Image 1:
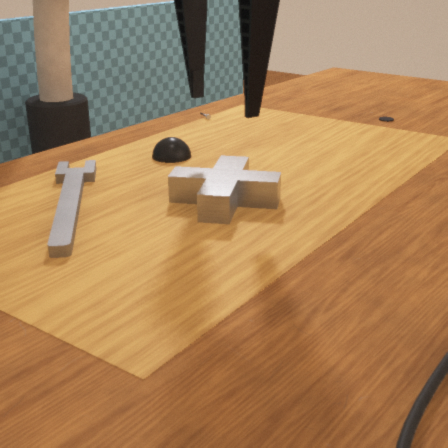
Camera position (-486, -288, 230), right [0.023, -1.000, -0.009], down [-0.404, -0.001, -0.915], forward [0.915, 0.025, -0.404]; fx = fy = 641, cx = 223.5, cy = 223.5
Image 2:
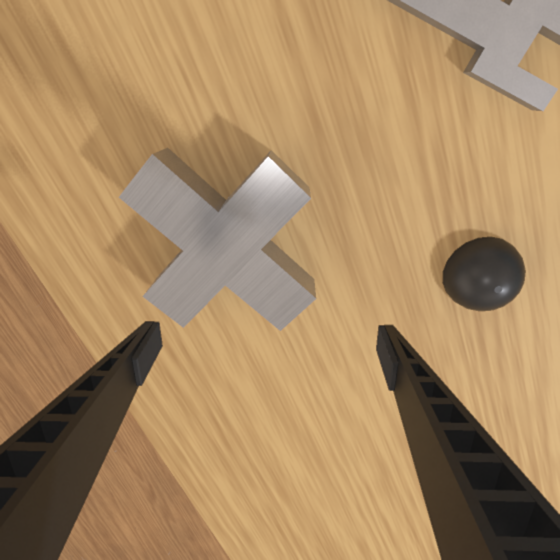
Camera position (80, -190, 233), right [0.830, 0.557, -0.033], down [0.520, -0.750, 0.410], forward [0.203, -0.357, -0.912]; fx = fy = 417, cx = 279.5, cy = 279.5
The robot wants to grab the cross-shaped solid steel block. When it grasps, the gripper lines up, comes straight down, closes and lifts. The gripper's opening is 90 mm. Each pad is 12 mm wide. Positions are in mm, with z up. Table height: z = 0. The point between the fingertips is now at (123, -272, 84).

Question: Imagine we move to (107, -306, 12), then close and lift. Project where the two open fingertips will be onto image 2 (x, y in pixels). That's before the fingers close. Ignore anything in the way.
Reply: (146, 296) and (296, 298)

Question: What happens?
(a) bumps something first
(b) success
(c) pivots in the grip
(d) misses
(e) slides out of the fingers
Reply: a

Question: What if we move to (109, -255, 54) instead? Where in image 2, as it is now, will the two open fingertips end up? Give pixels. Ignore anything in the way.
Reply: (170, 257) and (365, 259)

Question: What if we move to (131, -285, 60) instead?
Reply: (178, 333) and (363, 336)
